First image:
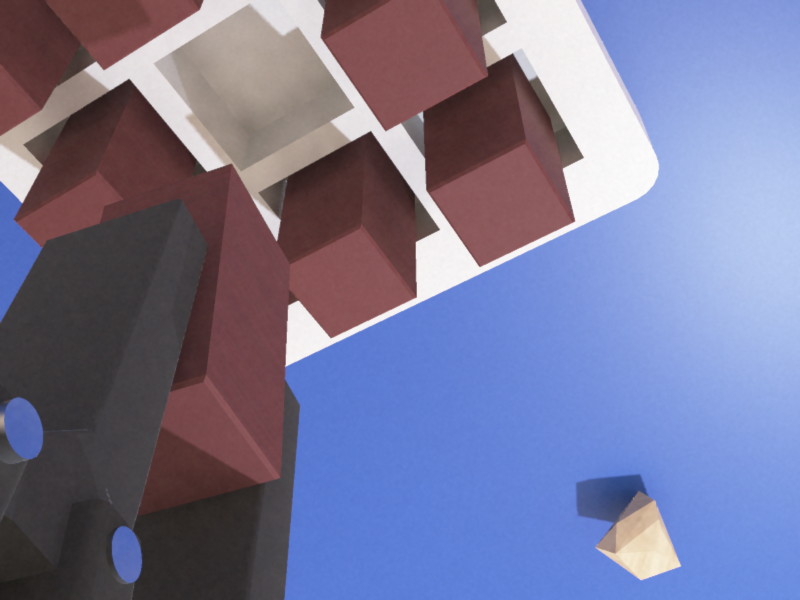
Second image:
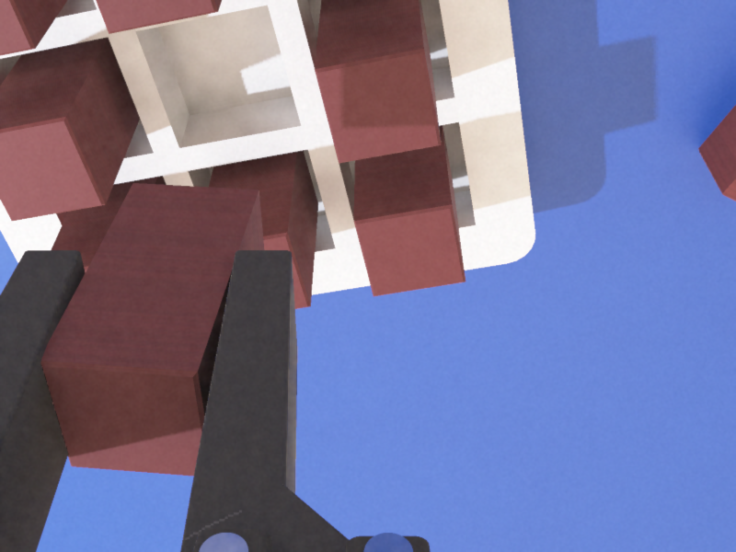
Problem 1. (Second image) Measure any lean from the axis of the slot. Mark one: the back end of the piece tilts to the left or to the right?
left

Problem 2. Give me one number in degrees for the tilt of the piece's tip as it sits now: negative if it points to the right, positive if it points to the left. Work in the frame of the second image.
-5°

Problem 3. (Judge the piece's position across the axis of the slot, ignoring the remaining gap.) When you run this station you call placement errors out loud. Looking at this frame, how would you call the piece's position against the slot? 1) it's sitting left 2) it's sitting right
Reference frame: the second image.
2

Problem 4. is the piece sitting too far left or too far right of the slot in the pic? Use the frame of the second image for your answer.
too far right

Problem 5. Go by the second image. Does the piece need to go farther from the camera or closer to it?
Farther from the camera, by 1 mm.

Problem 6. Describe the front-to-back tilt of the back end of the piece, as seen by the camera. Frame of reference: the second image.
Leaning away from the camera

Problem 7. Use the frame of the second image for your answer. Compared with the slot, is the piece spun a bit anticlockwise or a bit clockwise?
clockwise

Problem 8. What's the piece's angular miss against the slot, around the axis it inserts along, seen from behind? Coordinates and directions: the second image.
12 degrees clockwise

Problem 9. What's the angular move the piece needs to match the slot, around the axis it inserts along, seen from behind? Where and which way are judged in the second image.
12 degrees counterclockwise
